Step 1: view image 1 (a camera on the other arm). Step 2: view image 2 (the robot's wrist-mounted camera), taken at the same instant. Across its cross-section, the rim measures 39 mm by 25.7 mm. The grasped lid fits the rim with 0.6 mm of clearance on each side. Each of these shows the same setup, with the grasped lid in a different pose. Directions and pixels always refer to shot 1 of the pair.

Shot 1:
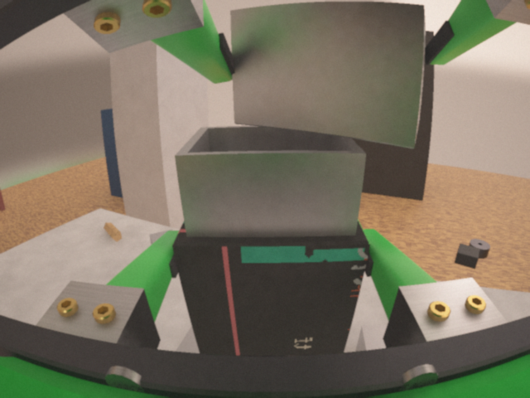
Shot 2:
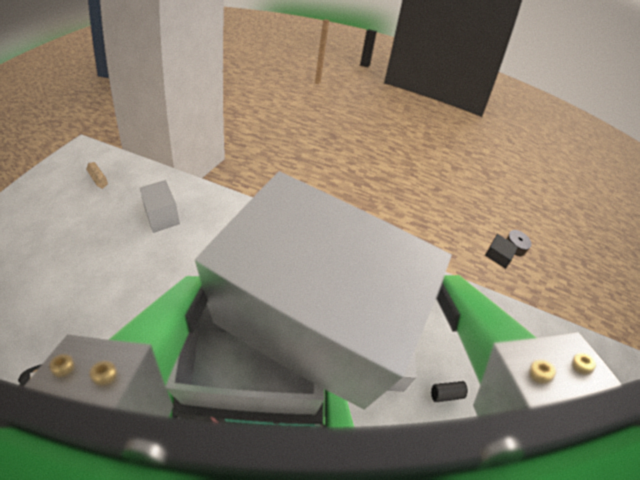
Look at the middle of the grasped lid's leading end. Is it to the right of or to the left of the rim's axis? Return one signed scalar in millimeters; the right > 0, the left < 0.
16.1
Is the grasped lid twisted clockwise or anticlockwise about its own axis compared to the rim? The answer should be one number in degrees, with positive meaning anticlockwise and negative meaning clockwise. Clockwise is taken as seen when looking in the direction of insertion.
-29
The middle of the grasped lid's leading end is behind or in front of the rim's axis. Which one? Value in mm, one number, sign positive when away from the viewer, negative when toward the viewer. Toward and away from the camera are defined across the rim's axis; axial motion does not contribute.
9.7
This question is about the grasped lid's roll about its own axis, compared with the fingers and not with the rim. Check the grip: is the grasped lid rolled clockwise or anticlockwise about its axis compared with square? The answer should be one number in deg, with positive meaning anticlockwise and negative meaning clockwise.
-29
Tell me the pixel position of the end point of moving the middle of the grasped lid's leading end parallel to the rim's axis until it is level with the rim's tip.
(334, 129)

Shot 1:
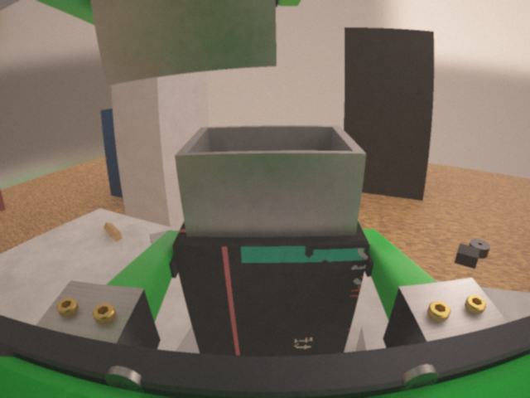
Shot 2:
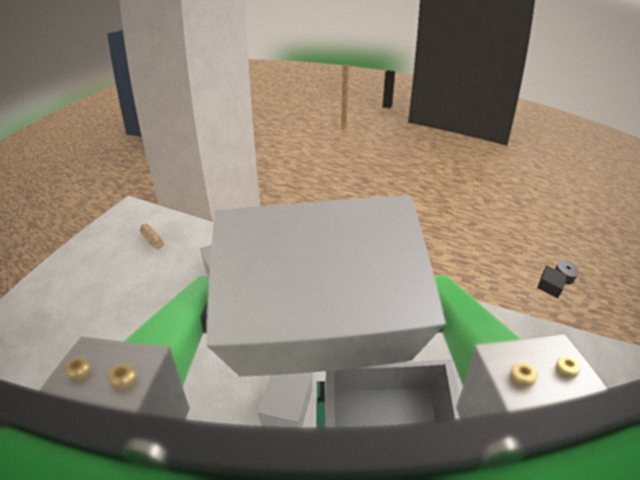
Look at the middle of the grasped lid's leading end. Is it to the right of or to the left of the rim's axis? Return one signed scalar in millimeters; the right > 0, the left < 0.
-18.5
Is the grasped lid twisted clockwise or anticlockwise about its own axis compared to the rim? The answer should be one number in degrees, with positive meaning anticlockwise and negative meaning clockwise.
5
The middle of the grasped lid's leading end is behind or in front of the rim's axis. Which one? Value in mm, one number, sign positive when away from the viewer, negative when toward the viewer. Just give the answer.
20.6
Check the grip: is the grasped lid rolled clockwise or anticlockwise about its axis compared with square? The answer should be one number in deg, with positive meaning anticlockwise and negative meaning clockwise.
5
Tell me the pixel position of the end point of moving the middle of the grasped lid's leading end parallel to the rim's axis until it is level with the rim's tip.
(199, 123)

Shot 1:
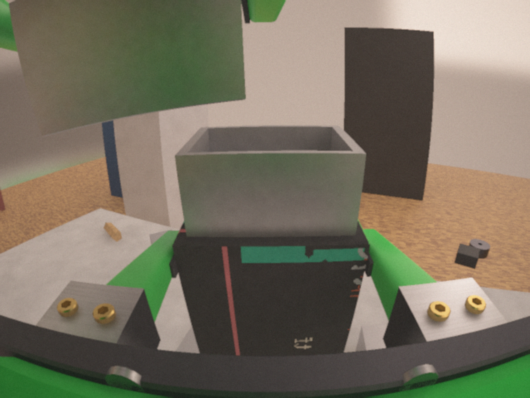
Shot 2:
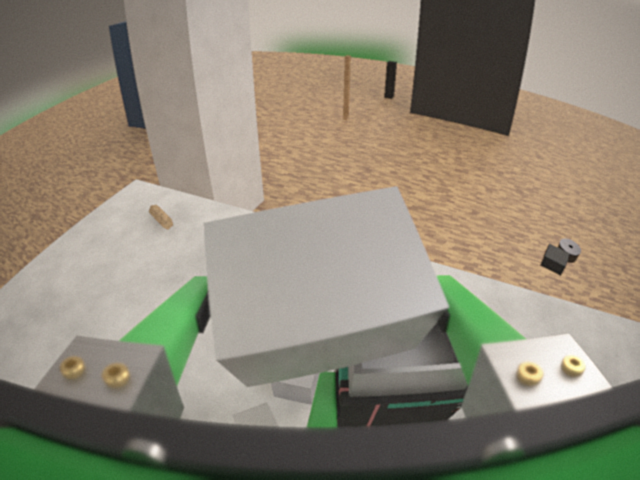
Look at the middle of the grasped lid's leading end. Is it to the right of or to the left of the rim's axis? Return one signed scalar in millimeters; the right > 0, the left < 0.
-28.6
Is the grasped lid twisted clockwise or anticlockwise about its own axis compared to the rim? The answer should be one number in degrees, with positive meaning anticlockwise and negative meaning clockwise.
13
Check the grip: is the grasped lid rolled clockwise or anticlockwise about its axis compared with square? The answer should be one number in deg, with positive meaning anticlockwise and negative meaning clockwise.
13
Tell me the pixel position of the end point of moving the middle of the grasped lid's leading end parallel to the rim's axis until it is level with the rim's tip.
(152, 142)

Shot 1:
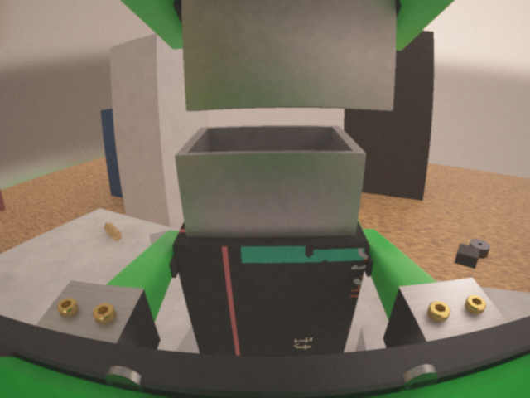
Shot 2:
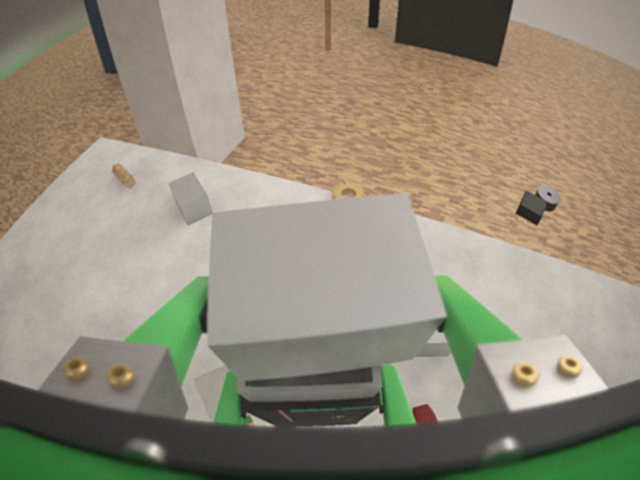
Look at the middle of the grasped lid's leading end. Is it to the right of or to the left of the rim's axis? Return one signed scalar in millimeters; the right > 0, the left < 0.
3.6
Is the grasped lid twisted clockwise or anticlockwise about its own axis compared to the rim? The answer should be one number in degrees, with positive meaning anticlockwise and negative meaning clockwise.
5
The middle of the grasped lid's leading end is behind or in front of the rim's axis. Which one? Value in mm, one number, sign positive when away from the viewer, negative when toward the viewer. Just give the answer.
5.3
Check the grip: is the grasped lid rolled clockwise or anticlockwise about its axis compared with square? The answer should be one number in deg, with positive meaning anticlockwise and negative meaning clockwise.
7
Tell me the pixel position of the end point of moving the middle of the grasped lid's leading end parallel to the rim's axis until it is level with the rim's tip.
(285, 131)

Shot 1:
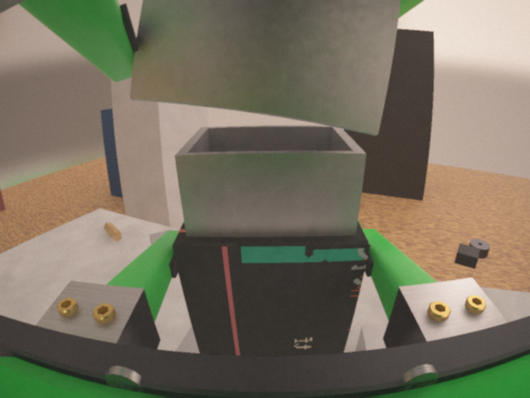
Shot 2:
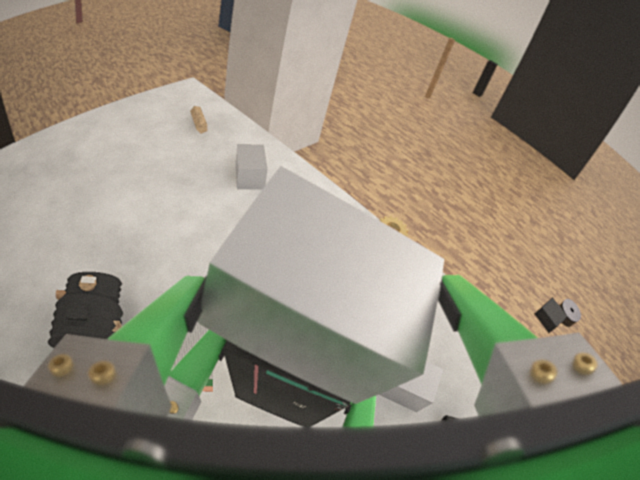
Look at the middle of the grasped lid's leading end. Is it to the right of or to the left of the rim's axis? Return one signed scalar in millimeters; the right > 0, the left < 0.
-3.0
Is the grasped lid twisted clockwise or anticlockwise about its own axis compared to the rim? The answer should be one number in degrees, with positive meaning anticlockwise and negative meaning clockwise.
-1
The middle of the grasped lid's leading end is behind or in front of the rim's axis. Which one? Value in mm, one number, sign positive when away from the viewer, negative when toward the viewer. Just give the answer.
-6.0
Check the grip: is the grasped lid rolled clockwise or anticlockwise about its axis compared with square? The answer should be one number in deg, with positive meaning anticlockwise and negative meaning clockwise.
-21
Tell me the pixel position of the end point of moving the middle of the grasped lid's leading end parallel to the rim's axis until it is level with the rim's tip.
(257, 143)

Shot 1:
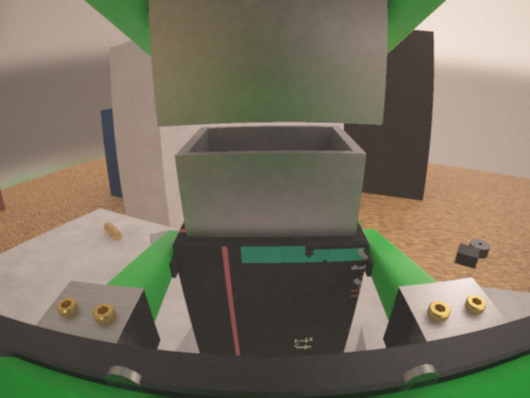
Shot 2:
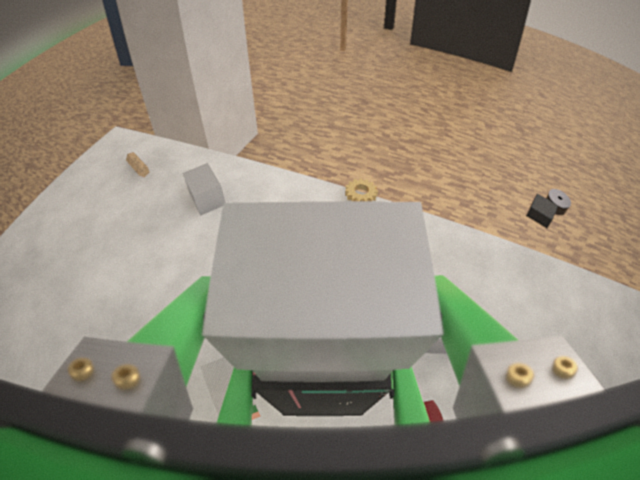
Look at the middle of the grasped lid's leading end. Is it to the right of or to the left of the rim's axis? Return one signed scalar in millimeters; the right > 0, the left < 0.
0.0
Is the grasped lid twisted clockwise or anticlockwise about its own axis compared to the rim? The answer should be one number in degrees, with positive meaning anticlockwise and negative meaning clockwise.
0
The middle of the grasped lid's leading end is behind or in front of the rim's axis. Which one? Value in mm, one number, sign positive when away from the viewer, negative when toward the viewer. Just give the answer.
0.0
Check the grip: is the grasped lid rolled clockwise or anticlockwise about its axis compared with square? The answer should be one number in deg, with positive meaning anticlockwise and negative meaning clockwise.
0
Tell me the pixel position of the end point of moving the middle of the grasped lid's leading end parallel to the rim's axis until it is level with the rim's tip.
(270, 136)
